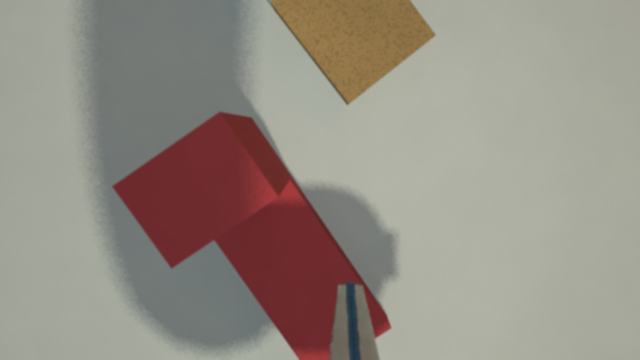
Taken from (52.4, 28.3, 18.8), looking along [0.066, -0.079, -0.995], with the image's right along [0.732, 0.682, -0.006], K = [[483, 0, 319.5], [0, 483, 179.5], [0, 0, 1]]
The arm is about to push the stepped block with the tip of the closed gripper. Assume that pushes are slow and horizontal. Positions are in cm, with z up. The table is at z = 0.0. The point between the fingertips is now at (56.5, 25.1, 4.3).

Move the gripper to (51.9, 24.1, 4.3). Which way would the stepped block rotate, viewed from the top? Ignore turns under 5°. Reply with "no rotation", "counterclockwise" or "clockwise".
no rotation
